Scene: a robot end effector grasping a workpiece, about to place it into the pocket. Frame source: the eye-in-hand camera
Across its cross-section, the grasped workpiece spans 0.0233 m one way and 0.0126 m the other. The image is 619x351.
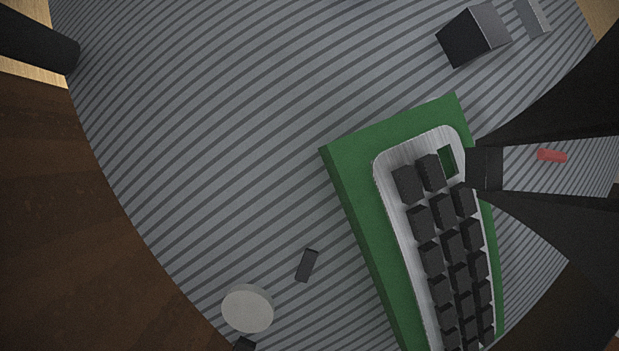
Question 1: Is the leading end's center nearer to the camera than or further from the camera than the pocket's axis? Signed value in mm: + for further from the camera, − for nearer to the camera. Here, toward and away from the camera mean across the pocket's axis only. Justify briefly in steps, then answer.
Leading end at (473, 167), pocket at (448, 161)
Gap along the axis ≈ 37.4 mm
Pushed straight in, it lands at (442, 165)
Its miss has a component of 6.0 px nearer to the camera
Scale that way ≈ 1.11 px/mm
Offset = 6.0 / 1.11 = 5.4 mm
=> -5.4

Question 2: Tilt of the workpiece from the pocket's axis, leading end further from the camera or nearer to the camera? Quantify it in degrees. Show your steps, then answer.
If it were straight, the workpiece would be seen about 39° from end-on
It's seen about 34° from end-on
Its back end leans 39 - 34 = 5° nearer to the camera, so its leading end points further from the camera
=> Further, 5°

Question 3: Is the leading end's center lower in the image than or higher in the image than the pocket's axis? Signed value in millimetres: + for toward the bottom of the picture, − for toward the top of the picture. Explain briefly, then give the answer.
Leading end at (473, 167), pocket at (448, 161)
Gap along the axis ≈ 37.4 mm
Pushed straight in, it lands at (442, 165)
Its miss has a component of 3.6 px toward the bottom of the picture
Scale that way ≈ 1.37 px/mm
Offset = 3.6 / 1.37 = 2.6 mm
=> 2.6

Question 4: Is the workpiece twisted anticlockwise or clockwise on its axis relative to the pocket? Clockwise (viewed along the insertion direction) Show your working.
Across its leading end, its midline runs from (472, 186) to (473, 147)
Matched to the pocket, that would run from (478, 184) to (467, 149)
So it's rolled about 22° clockwise
=> Clockwise
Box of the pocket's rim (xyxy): [436, 143, 459, 180]
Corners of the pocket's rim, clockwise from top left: (436, 149), (449, 143), (459, 173), (446, 180)
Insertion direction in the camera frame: [-0.04, -0.07, 1.00]
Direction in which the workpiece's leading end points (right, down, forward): [0.03, -0.07, 1.00]
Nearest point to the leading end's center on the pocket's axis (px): (479, 163)
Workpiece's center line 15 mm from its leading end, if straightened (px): (488, 168)
